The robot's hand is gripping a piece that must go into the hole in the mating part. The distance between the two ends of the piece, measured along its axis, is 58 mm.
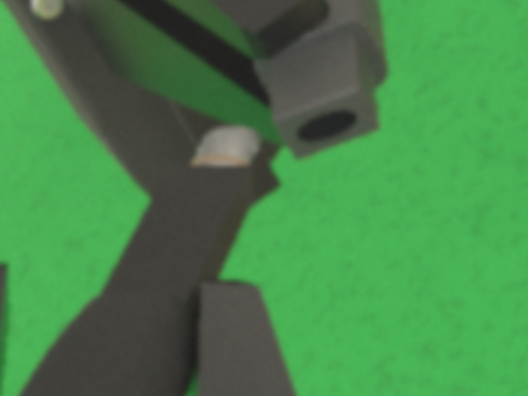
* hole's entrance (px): [326, 126]
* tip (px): [233, 137]
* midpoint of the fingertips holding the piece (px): [103, 294]
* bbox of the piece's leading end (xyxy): [206, 126, 261, 147]
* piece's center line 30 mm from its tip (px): [143, 321]
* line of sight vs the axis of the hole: 37°
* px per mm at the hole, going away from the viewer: 8.4
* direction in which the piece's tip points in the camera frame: [0.26, -0.56, 0.78]
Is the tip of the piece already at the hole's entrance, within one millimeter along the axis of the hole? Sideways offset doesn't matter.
no
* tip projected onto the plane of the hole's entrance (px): [233, 106]
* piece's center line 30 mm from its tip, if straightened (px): [237, 368]
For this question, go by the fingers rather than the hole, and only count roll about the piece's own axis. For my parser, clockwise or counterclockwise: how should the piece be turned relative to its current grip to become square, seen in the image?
clockwise
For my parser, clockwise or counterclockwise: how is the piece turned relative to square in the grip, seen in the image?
counterclockwise
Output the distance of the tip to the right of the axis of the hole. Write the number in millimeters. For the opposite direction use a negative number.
-8.7
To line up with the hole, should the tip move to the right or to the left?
right
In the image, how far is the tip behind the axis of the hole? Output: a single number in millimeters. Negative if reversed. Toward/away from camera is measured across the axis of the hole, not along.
-2.9
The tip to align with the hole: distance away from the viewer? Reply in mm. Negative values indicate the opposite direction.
2.9
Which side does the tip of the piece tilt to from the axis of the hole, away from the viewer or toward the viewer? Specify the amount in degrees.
away, 9°
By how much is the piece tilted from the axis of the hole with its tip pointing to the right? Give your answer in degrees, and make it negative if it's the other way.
14
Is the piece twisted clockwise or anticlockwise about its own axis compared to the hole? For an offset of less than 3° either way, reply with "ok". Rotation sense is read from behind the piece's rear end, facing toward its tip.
clockwise
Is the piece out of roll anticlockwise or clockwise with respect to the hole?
clockwise
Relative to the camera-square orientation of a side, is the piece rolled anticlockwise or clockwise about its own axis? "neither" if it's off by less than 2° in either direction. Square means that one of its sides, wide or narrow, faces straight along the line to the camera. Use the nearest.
anticlockwise
